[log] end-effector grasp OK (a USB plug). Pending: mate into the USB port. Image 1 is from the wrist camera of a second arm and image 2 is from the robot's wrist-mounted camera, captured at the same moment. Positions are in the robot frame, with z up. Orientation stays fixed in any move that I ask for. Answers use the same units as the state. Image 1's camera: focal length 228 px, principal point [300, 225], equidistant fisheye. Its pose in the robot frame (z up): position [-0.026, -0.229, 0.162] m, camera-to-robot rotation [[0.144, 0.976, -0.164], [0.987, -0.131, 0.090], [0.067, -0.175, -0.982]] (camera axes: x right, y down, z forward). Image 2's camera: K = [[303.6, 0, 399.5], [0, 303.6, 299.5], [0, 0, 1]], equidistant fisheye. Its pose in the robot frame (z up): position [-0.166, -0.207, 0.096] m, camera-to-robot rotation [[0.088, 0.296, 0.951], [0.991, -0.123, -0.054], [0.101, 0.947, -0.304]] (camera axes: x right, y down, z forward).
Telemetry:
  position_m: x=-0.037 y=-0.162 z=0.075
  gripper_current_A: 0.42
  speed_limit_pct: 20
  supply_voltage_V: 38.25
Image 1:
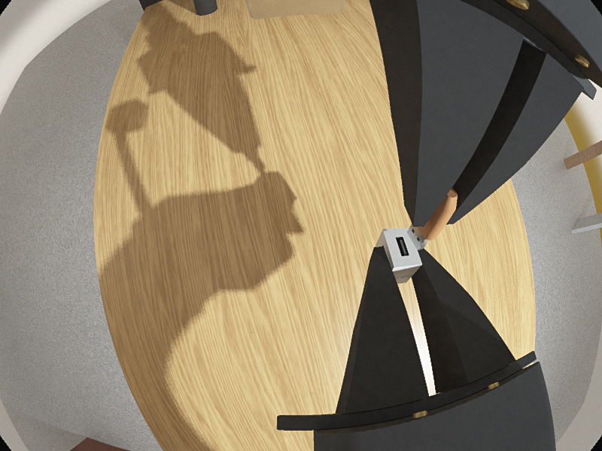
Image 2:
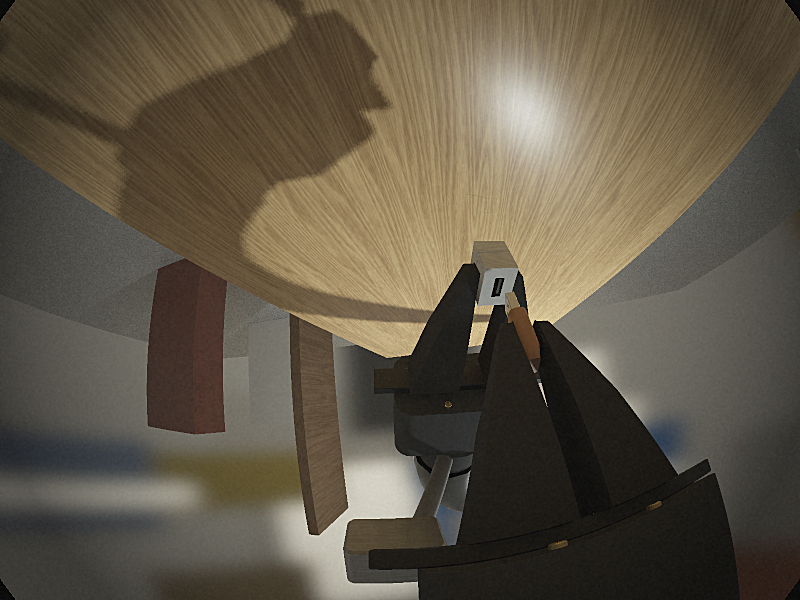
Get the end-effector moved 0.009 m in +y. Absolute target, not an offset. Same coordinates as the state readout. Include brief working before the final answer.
Now at x=-0.037 y=-0.162 z=0.075
Move by x=0.000 y=0.009 z=0.000
x: -0.037 + 0.000 = -0.037
y: -0.162 + 0.009 = -0.153
z: 0.075 + 0.000 = 0.075
So: x=-0.037 y=-0.153 z=0.075
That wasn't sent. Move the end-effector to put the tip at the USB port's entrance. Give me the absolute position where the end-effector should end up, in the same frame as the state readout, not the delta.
x=-0.035 y=-0.166 z=0.067
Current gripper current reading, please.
0.42 A
